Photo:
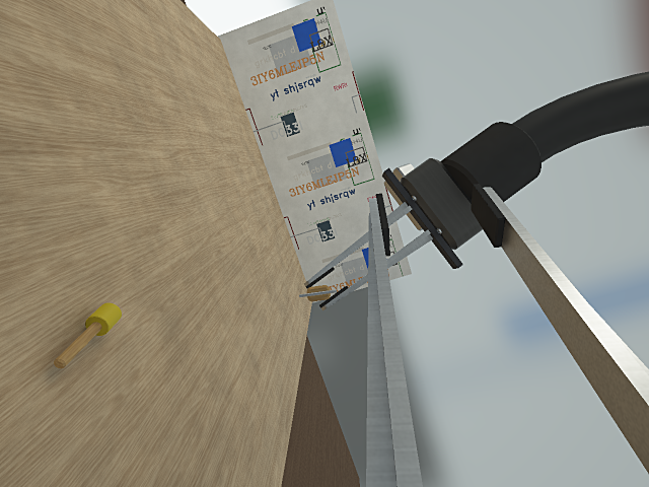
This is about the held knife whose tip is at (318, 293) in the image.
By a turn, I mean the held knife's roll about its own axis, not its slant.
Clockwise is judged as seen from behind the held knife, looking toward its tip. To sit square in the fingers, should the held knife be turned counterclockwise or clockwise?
Clockwise
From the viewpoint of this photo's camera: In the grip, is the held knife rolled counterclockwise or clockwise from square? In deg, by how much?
Clockwise, 28°
